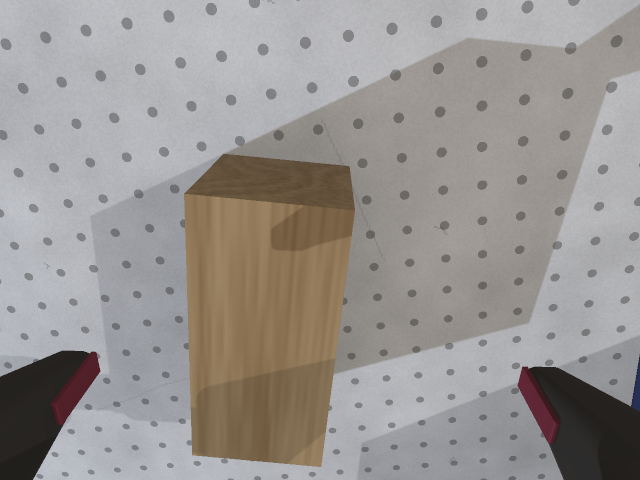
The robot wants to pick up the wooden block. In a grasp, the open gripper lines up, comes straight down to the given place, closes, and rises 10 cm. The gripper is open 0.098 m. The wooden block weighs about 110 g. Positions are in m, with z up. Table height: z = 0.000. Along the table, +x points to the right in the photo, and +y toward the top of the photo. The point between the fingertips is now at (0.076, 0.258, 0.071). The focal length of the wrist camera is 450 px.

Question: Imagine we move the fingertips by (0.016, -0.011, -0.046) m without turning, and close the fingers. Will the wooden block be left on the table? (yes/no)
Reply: yes

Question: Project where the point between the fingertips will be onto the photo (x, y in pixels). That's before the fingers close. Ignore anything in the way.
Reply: (362, 304)
